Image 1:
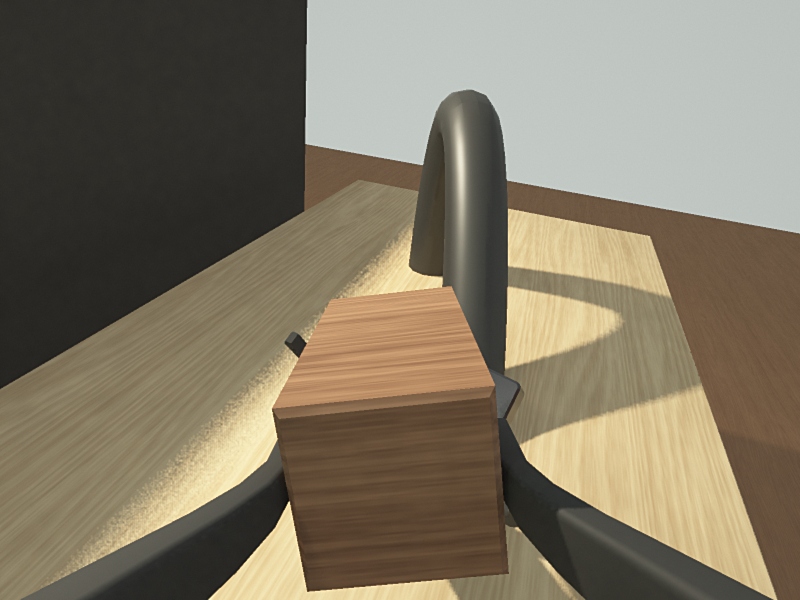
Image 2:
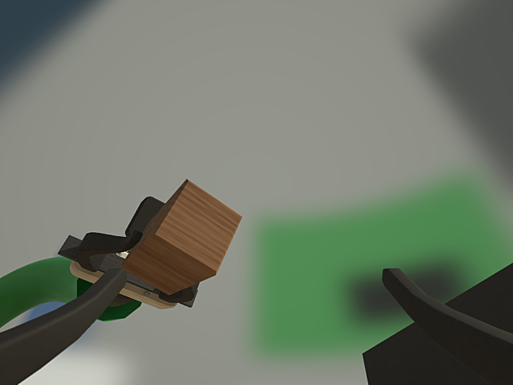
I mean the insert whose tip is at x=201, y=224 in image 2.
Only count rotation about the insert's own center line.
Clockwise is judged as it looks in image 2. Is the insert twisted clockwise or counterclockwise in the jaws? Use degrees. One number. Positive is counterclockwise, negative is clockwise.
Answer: -7
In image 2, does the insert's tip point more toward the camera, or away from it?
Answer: Toward
